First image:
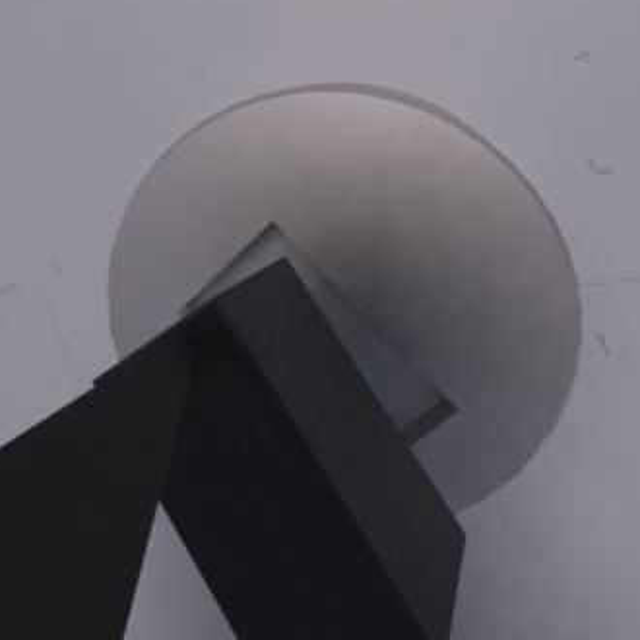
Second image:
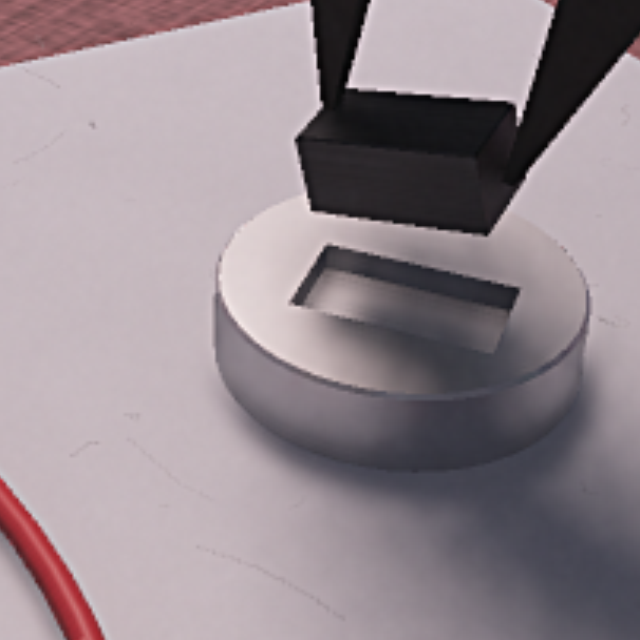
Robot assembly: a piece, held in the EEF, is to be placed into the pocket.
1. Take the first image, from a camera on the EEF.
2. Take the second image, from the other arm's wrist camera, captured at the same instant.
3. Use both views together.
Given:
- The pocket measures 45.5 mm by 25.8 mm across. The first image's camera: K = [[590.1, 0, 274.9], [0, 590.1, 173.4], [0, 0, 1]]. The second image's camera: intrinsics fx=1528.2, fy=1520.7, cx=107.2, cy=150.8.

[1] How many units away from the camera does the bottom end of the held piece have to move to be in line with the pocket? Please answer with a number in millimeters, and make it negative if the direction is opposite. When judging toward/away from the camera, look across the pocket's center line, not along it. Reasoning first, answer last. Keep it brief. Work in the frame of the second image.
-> The second image: leading end at (417, 197), pocket at (405, 295)
The first image: leading end at (311, 420), pocket at (312, 359)
Let g be the gap along the axis, d the offset away from the second image's camera, and s the offset to the right in the second image
s ≈ 0.9 mm
In the second image it looks 21.6 mm out along the axis: 0.81 g + 0.58 d = 21.6
In the first image it looks 7.6 mm out along the axis: 0.48 g - 0.84 d + 0.24 s = 7.6
Solving: g = 23.4 mm, d = 4.6 mm
So: -4.6
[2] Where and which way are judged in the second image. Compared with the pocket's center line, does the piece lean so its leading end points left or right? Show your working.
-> Leading end at (417, 197)
20 mm back along its center line: (402, 119)
If it were straight, that would be at (424, 117)
The difference has a component of 21.0 px left
At about 4.85 px/mm, that's 21.0 / 4.85 = 4.3 mm
Its rear end leans asin(4.3 / 20) = 12° that way, so its leading end points right
So: Right
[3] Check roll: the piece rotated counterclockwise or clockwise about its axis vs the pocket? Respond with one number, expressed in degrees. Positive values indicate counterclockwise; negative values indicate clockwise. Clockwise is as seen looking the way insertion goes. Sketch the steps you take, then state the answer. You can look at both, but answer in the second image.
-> Across its leading end, its midline runs from (335, 186) to (505, 208)
Matched to the pocket, that would run from (330, 193) to (509, 201)
So it's rolled about 8° clockwise
So: -8
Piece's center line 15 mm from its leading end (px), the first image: (265, 482)
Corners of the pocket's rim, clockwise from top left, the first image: (177, 313), (272, 220), (459, 410), (351, 490)
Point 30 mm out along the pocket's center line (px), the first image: (279, 471)
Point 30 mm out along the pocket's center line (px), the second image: (414, 181)
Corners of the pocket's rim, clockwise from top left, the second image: (326, 243), (521, 288), (493, 354), (288, 303)
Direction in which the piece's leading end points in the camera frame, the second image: [0.25, 0.84, 0.49]
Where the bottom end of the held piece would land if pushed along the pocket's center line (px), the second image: (410, 284)
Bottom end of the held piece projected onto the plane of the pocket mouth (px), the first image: (330, 343)
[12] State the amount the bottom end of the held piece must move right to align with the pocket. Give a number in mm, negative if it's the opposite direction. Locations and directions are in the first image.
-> -2.2
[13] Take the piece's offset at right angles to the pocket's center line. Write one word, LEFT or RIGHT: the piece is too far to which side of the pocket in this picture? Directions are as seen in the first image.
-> RIGHT
